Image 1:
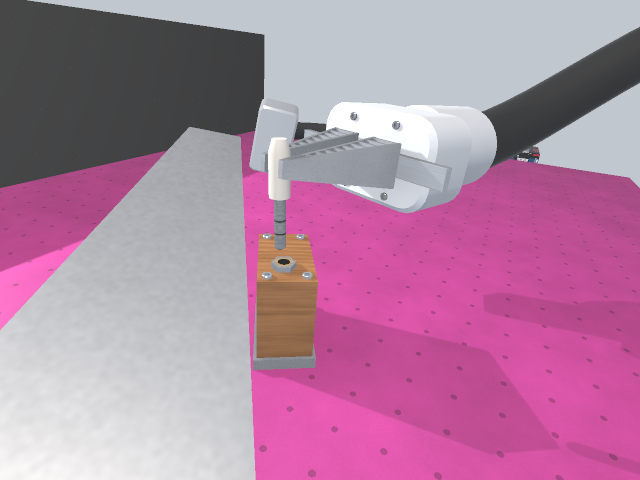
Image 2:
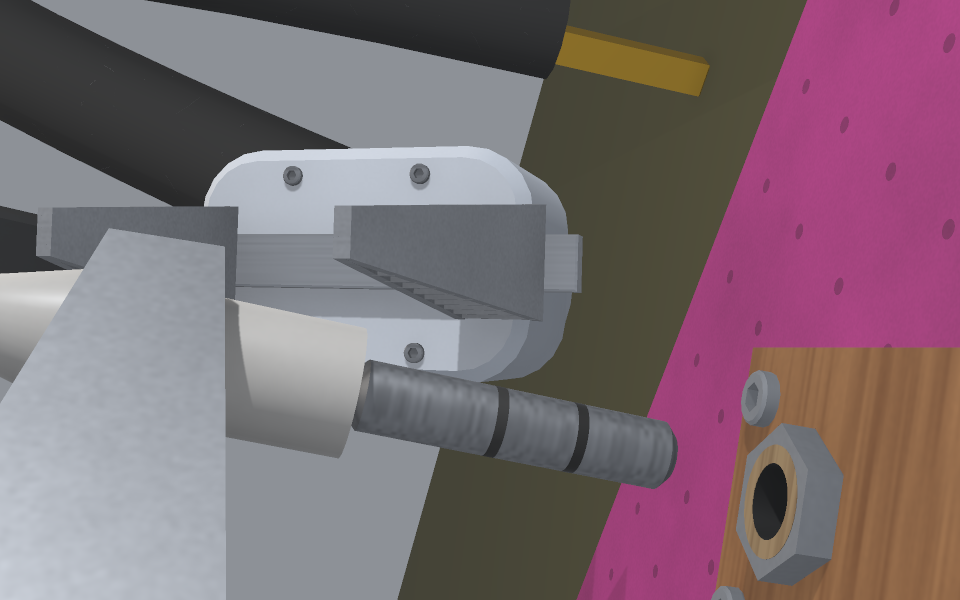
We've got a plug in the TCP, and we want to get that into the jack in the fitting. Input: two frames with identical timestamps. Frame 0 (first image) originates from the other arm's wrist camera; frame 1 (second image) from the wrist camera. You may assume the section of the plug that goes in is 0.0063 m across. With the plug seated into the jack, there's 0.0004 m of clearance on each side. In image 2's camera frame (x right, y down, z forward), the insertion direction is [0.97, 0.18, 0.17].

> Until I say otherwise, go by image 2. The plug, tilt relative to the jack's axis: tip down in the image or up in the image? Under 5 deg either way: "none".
none

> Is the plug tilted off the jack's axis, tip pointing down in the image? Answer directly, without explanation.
yes
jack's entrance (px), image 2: (769, 501)
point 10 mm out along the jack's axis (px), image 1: (284, 246)
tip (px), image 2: (667, 456)
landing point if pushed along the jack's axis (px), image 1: (279, 263)

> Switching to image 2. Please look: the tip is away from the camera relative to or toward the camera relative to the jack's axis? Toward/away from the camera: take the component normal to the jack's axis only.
away
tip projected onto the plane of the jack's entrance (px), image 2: (765, 473)

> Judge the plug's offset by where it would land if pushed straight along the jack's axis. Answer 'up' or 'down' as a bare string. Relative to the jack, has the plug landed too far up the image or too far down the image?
up

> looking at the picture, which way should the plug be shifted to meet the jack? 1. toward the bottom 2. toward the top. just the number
1
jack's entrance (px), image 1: (283, 261)
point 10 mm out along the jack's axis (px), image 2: (668, 484)
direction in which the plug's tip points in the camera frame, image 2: [0.96, 0.22, 0.20]

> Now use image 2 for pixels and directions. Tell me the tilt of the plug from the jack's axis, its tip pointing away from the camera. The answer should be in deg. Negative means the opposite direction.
2

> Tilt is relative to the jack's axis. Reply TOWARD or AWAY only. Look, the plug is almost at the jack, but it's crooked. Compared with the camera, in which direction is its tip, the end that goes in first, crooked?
AWAY
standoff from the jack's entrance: 10 mm
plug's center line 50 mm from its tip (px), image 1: (279, 159)
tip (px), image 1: (280, 248)

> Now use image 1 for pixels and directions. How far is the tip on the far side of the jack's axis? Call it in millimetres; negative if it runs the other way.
-2

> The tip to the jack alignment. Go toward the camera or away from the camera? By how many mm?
away, 2 mm

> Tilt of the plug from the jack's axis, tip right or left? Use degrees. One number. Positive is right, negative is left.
2

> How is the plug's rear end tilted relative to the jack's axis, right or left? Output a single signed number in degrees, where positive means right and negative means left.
-2
